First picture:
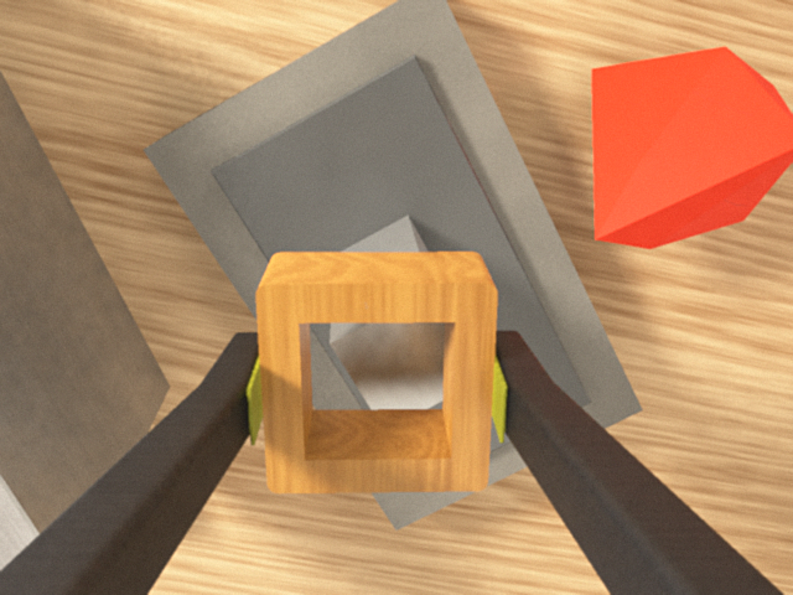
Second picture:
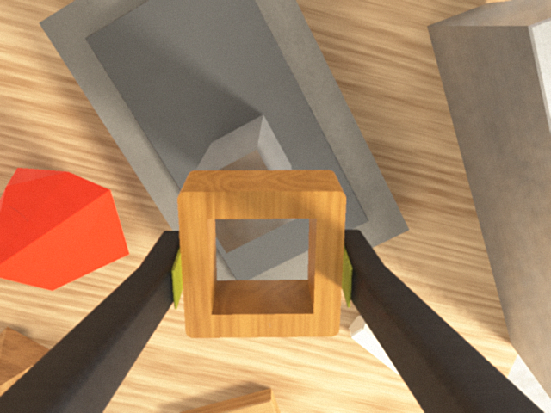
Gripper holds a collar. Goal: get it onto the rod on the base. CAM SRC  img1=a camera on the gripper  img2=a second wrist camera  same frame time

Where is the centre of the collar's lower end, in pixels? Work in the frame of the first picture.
[377, 349]
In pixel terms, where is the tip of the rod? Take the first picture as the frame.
[406, 362]
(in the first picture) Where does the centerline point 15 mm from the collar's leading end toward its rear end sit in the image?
[377, 385]
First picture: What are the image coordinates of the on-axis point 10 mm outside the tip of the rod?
[410, 385]
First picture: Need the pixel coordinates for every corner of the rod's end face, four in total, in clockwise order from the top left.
[329, 343], [430, 290], [481, 381], [384, 430]
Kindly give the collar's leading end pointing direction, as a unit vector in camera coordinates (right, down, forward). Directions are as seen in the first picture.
[-0.03, -0.33, 0.94]
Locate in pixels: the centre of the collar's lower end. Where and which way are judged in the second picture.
[262, 238]
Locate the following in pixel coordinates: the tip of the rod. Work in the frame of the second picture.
[241, 203]
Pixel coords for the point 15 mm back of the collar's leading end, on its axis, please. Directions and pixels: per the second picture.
[262, 262]
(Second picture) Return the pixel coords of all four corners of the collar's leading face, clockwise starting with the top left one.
[187, 170], [335, 169], [330, 300], [194, 301]
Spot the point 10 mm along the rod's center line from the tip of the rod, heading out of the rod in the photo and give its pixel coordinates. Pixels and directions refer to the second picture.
[238, 215]
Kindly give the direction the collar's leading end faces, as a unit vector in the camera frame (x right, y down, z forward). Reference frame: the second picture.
[-0.03, -0.33, 0.94]
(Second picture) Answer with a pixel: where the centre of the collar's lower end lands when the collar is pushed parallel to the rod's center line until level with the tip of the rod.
[263, 226]
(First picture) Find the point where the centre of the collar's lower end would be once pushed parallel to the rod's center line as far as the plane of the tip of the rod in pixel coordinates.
[375, 331]
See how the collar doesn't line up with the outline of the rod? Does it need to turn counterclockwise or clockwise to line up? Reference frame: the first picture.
counterclockwise
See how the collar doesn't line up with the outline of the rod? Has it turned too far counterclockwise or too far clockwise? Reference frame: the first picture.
clockwise
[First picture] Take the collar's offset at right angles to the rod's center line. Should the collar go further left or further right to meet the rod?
right
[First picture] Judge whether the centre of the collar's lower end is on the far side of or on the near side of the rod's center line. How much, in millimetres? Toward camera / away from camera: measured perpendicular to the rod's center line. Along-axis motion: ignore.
near side, 7.6 mm
